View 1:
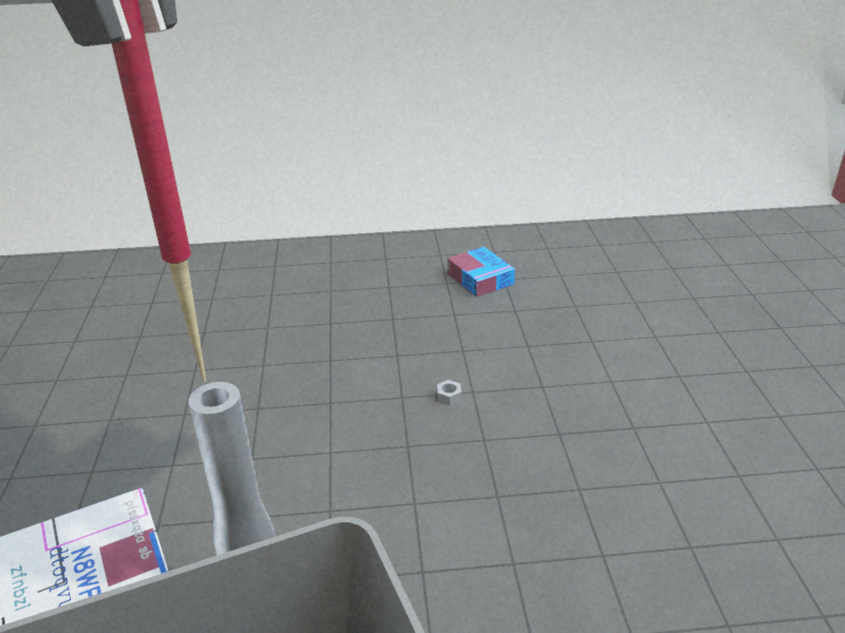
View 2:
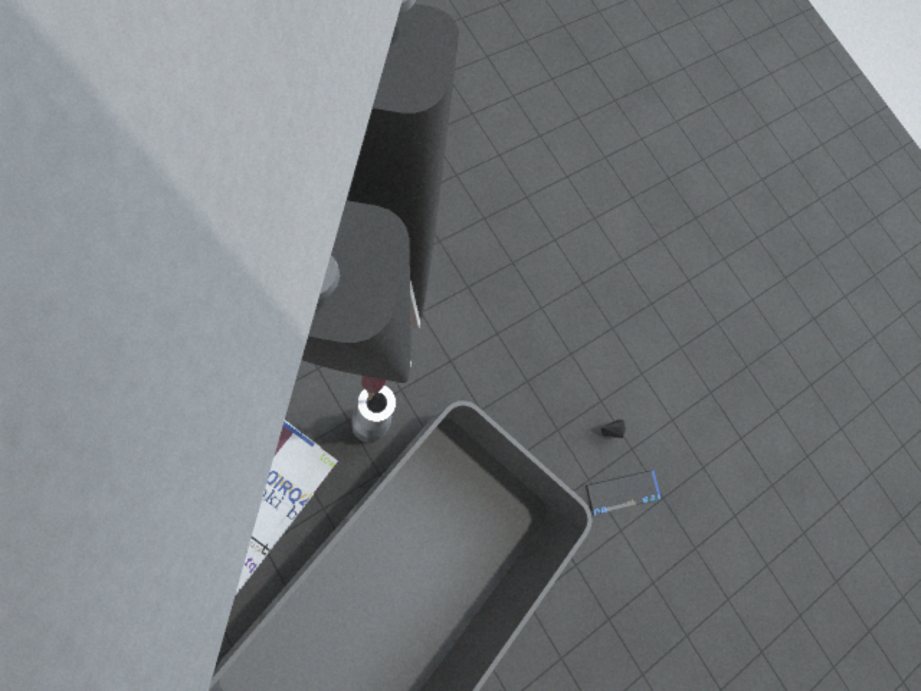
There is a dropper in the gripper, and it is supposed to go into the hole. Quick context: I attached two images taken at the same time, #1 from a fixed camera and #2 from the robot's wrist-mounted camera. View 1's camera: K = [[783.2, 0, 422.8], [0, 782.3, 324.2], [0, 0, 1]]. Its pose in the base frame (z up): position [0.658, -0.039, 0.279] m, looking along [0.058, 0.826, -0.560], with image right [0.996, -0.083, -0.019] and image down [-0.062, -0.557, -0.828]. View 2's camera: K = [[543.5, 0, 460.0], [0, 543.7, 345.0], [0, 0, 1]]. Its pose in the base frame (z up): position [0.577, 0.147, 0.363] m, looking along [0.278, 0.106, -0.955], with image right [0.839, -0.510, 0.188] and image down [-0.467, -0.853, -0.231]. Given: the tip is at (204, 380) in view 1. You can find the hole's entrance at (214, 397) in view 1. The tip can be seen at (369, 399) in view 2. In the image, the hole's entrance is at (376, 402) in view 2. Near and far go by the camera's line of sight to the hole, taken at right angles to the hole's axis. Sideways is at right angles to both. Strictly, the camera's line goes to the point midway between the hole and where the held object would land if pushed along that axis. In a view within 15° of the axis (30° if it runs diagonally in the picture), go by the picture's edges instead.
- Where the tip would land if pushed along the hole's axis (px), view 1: (207, 393)
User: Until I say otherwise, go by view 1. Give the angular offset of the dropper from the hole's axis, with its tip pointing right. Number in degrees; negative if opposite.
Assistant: 0
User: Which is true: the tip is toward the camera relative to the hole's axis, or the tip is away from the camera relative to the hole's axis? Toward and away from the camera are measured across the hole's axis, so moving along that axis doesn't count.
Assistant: Away
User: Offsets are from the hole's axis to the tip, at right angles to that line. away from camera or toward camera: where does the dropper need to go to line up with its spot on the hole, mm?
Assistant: toward camera, 2.9 mm
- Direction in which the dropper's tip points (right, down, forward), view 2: [-0.19, 0.23, 0.95]
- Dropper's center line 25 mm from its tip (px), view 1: (190, 318)
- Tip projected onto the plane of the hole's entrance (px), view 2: (369, 400)
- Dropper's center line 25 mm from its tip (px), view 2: (371, 390)
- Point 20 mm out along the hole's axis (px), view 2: (378, 396)
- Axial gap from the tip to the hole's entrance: 5.5 mm
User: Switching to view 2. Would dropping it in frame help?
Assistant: Yes
